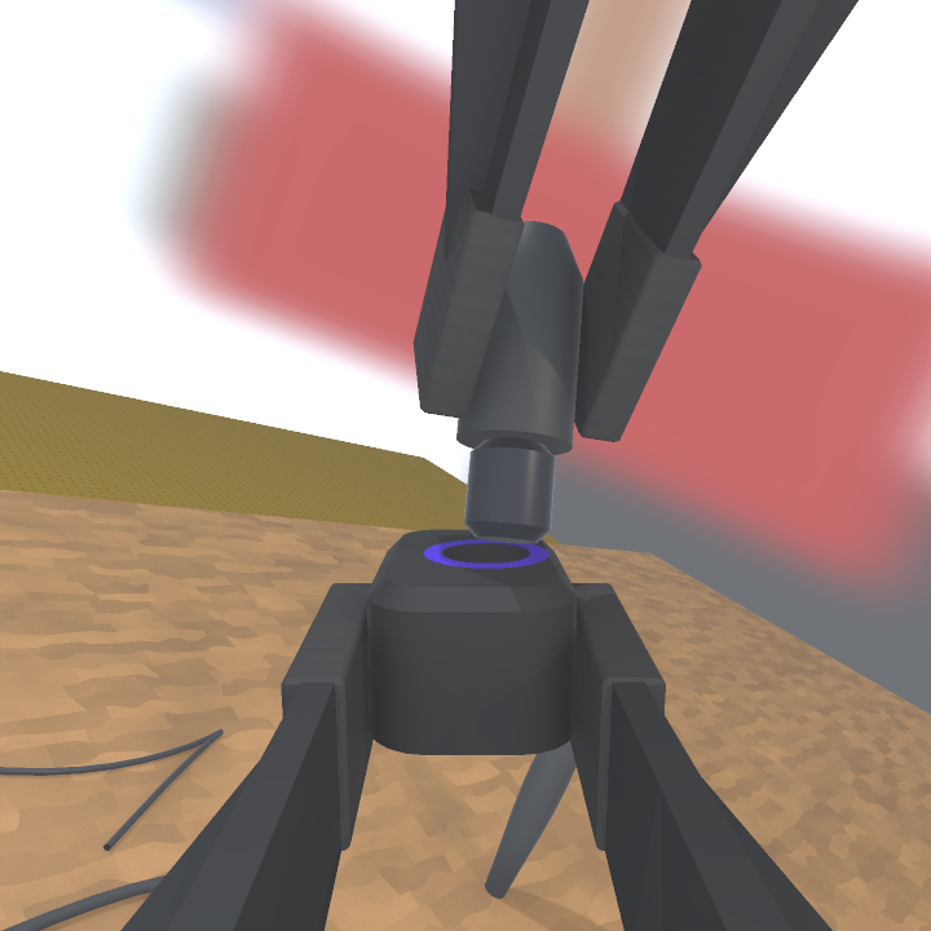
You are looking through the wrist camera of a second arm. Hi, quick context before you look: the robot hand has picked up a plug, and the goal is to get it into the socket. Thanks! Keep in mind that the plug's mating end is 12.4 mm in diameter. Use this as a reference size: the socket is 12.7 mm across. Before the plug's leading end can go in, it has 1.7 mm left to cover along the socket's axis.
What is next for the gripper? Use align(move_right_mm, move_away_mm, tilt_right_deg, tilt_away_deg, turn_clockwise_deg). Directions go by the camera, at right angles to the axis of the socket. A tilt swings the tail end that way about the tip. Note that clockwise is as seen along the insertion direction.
align(-2.8, -0.6, -5, -17, 0)

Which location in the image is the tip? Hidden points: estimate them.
(506, 540)

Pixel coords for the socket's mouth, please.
(486, 552)

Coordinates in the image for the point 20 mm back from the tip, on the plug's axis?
(517, 404)

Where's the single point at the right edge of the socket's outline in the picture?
(530, 553)

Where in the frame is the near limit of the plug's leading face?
(507, 537)

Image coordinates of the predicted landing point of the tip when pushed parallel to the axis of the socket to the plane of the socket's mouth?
(505, 552)

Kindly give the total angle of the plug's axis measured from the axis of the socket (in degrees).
17
